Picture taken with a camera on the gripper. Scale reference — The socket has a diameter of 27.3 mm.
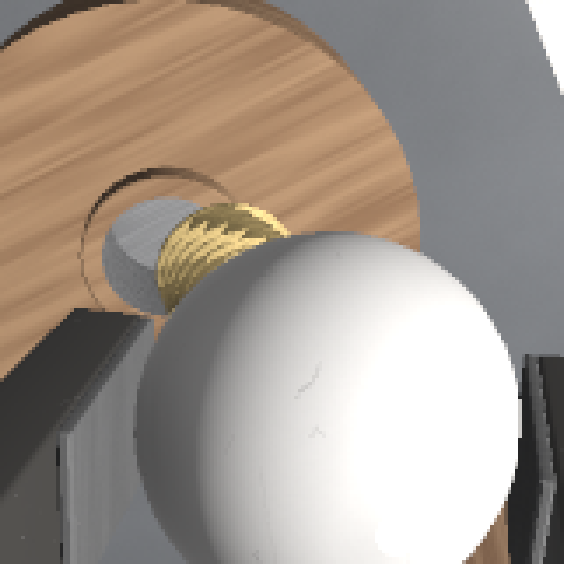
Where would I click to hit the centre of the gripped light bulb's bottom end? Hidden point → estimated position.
(224, 266)

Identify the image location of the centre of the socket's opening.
(168, 258)

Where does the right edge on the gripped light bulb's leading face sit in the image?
(286, 260)

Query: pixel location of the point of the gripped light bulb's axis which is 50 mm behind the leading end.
(313, 395)

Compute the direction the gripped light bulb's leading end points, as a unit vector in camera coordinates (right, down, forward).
[-0.42, -0.36, 0.83]

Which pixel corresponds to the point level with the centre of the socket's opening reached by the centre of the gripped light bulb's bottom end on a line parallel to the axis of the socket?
(219, 207)

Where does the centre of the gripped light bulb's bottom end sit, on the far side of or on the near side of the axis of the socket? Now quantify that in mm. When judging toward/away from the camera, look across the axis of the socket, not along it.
Near side, 11.4 mm

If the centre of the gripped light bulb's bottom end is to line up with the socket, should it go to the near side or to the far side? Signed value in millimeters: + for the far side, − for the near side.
+11.4
